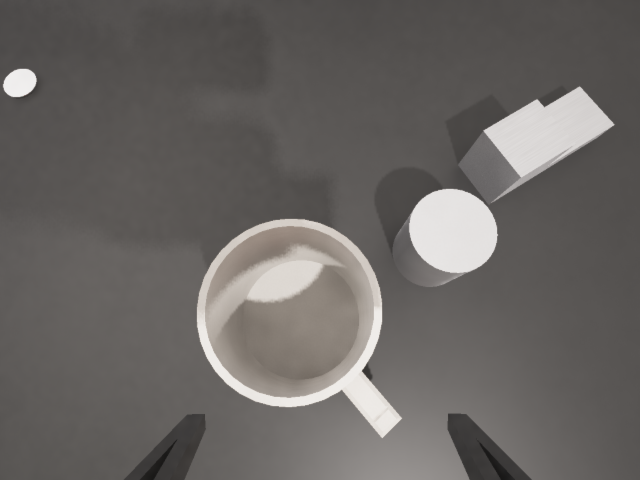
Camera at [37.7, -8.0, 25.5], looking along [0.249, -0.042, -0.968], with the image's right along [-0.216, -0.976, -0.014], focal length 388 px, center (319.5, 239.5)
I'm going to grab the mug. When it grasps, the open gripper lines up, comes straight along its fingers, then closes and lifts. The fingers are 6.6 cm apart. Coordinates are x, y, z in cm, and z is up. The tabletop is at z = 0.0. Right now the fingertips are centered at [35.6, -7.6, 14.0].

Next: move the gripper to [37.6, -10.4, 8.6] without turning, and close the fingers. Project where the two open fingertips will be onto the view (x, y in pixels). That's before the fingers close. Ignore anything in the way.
[302, 329] and [458, 329]

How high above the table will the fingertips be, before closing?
8.6 cm

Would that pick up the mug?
No.
